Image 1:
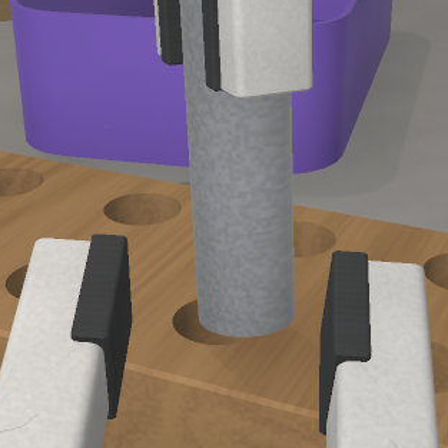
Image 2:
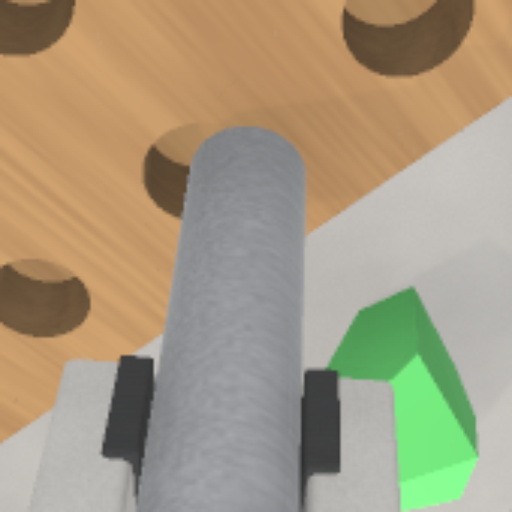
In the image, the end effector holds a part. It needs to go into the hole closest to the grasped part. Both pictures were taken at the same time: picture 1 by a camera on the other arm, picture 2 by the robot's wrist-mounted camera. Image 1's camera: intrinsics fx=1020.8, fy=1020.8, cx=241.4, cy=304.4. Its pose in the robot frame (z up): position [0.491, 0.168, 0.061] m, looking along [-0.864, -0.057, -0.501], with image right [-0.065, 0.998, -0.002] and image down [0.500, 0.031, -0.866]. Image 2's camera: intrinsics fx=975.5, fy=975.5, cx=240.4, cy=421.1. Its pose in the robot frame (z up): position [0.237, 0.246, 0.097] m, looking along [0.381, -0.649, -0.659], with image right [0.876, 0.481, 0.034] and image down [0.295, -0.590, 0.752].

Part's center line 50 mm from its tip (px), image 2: [230, 370]
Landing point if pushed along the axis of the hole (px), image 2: [246, 161]
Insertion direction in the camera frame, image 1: [0.00, 0.87, 0.50]
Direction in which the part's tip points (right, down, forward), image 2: [0.06, -0.75, 0.66]
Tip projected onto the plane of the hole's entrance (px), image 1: [246, 335]
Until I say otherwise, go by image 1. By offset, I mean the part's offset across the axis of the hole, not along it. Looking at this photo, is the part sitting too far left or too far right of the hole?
It's sitting too far right.
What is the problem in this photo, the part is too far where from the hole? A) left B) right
B
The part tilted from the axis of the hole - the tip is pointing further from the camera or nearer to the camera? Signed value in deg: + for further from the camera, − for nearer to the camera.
-5
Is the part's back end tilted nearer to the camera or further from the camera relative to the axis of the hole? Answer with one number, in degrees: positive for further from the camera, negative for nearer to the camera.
5
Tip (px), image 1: [246, 315]
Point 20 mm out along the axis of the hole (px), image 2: [201, 241]
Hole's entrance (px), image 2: [200, 175]
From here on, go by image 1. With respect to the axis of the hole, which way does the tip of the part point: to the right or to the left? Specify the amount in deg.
Right, 2°
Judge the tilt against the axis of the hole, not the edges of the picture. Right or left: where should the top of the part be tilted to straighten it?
right
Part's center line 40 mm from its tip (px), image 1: [240, 142]
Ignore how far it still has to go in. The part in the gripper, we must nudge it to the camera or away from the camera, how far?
Away from the camera, 6.8 mm.
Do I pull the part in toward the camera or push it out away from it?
Push it out away from the camera, 6.8 mm.
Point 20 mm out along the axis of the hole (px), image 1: [218, 243]
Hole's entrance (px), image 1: [220, 319]
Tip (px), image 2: [247, 177]
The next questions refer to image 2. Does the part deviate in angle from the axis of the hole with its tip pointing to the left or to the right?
Right
